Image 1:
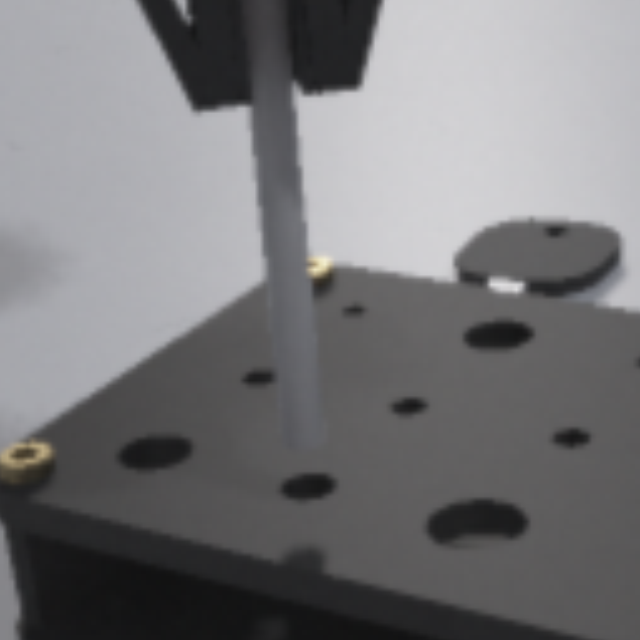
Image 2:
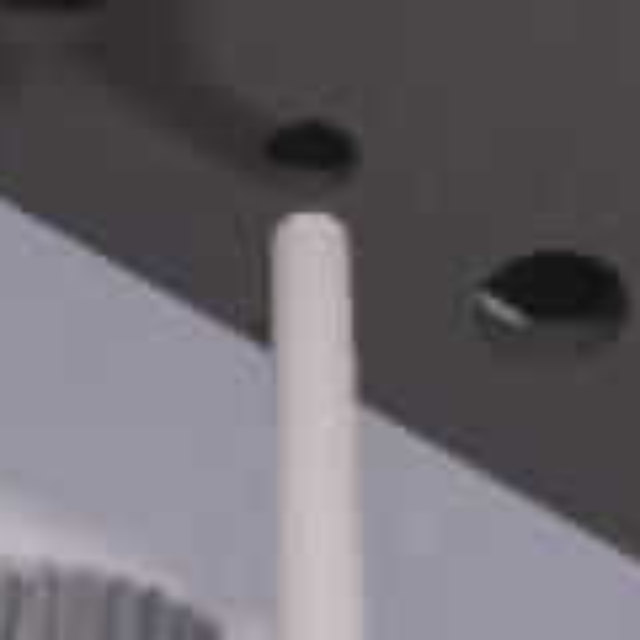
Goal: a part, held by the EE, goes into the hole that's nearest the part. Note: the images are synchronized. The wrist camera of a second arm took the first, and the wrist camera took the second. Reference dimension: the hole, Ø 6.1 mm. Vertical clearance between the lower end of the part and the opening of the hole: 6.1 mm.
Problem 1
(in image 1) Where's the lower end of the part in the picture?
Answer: (303, 441)
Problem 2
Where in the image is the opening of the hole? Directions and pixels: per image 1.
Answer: (308, 486)
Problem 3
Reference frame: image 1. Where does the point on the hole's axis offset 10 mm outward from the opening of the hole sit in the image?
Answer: (298, 401)
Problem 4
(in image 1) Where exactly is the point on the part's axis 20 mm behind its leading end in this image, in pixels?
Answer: (286, 256)
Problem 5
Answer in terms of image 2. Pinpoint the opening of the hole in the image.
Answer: (310, 159)
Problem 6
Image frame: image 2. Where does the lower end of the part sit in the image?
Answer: (310, 242)
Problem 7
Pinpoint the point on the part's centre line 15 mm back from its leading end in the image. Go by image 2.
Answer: (315, 414)
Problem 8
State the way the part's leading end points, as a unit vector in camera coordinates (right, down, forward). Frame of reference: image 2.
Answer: [-0.08, -0.54, 0.84]
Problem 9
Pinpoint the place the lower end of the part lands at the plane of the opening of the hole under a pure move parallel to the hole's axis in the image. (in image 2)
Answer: (310, 178)
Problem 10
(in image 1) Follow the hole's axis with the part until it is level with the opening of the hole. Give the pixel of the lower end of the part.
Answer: (309, 493)
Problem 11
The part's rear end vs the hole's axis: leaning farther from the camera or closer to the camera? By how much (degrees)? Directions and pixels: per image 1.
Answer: 2° farther
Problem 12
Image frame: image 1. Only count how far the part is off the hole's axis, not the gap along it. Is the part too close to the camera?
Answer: Yes.
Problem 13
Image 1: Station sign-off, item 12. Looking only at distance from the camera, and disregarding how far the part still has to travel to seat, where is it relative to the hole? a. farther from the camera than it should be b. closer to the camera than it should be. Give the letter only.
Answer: b
